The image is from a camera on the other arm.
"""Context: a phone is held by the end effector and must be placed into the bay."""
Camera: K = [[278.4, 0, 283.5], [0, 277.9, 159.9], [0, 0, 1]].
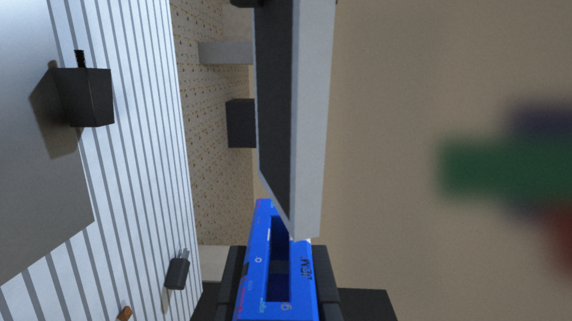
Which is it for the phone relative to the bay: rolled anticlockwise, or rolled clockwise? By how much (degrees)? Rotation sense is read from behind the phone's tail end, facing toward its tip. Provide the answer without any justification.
Anticlockwise, 19 degrees

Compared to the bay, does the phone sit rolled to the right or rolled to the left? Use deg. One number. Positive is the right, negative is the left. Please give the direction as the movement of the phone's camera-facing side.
19
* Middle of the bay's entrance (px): [278, 250]
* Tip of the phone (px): [282, 200]
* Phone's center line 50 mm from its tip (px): [283, 76]
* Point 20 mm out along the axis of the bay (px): [278, 213]
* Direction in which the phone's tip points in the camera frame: [0.00, 0.91, 0.41]
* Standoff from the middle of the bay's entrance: 25.8 mm
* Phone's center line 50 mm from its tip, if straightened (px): [283, 76]
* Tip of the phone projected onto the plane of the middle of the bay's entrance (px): [282, 248]
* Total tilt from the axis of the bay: 0 degrees
